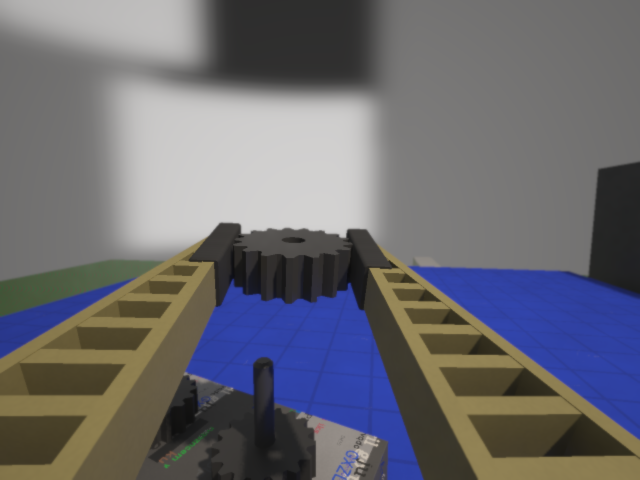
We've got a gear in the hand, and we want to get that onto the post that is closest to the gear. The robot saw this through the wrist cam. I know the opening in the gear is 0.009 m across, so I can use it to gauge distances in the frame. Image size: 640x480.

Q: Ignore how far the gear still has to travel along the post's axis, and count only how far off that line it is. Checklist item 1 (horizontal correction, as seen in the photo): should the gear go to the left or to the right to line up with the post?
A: Left

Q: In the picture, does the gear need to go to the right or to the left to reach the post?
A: It needs to go to the left.

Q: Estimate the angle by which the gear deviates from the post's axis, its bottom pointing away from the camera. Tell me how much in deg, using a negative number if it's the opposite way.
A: 8

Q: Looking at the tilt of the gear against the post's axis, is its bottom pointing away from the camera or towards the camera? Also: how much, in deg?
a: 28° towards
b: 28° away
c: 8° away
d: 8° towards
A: c

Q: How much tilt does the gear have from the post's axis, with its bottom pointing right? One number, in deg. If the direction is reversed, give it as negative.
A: -2

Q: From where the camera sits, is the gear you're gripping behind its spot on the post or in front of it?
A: In front

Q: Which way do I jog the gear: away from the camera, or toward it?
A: away

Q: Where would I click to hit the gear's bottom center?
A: (292, 278)

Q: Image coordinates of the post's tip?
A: (263, 359)

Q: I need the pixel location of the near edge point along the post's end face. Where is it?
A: (262, 363)

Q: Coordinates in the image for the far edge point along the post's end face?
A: (263, 356)

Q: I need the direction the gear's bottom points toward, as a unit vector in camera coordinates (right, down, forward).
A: [-0.05, 0.97, 0.24]

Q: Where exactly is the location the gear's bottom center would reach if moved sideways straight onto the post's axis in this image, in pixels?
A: (261, 274)

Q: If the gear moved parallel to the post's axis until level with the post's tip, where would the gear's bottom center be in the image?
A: (293, 369)
